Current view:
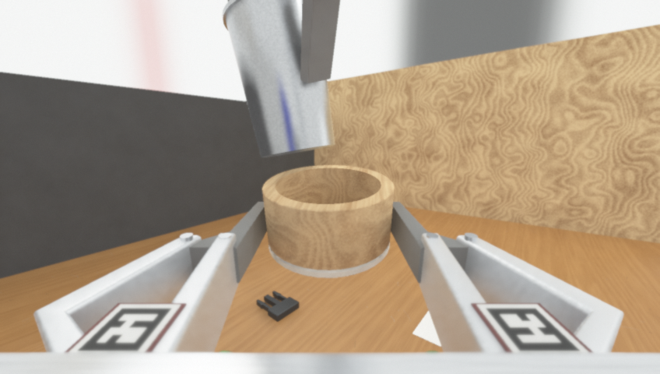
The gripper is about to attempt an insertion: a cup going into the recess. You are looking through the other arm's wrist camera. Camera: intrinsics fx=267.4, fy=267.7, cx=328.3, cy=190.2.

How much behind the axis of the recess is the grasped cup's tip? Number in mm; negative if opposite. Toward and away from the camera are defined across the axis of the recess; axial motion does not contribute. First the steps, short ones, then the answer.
Leading end at [298, 151], recess at [328, 182]
Gap along the axis ≈ 14.1 mm
Pushed straight in, it lands at [299, 174]
Its miss has a component of 9.4 px away from the viewer
Scale that way ≈ 0.56 px/mm
Offset = 9.4 / 0.56 = 16.8 mm
So: 16.8

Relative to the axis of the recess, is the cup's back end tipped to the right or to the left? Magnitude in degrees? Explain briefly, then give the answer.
Leading end at [298, 151]
50 mm back along its center line: [281, 61]
If it were straight, that would be at [293, 54]
The difference has a component of 13.6 px to the left
At about 1.89 px/mm, that's 13.6 / 1.89 = 7.2 mm
Its back end leans asin(7.2 / 50) = 8° that way, so its leading end points to the right
So: Left, 8°

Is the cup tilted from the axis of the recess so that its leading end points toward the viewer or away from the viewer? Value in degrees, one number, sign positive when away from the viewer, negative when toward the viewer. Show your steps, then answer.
If it were straight, the cup would be seen about 77° from end-on
It's seen about 92° from end-on
Its back end leans 92 - 77 = 15° away from the viewer, so its leading end points toward the viewer
So: -15

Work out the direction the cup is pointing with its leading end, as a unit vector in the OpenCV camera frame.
[0.17, 0.98, 0.13]

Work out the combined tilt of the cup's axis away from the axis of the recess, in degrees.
16°
